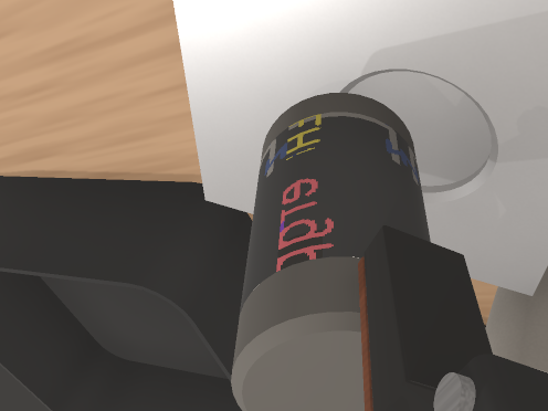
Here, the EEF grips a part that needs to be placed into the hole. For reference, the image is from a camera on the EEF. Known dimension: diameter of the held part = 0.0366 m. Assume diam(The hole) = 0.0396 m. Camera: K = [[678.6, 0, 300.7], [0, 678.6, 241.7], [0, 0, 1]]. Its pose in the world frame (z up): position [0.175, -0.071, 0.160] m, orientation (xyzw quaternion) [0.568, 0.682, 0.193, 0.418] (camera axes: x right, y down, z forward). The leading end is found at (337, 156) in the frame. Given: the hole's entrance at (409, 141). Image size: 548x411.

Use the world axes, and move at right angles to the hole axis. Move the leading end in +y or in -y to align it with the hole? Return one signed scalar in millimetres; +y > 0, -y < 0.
14.6
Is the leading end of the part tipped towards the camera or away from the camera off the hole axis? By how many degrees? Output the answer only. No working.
away, 15 degrees
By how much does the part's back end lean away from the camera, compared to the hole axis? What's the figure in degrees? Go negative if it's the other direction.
-15
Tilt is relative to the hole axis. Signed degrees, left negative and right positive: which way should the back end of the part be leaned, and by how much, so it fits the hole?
-15°
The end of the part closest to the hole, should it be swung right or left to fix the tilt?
It should be swung right.
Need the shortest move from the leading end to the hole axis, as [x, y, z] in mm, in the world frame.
[2.7, 14.6, 0.0]
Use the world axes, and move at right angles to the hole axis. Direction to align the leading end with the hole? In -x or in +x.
+x
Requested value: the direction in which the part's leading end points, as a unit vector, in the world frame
[0.20, -0.31, -0.93]
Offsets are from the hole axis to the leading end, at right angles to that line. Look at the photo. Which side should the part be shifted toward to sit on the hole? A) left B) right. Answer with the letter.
B
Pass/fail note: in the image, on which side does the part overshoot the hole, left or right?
Left
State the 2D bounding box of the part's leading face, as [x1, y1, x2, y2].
[271, 96, 405, 209]
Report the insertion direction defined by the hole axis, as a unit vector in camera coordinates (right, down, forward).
[0.35, -0.74, 0.58]
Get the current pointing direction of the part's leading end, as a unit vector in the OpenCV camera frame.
[0.03, -0.65, 0.76]
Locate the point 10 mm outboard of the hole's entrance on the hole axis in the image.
(399, 168)
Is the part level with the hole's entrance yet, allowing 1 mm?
no
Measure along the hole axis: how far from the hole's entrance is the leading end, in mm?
14.0 mm
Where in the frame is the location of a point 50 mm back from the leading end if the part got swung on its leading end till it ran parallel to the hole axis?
(257, 323)
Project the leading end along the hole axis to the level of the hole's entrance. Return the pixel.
(355, 119)
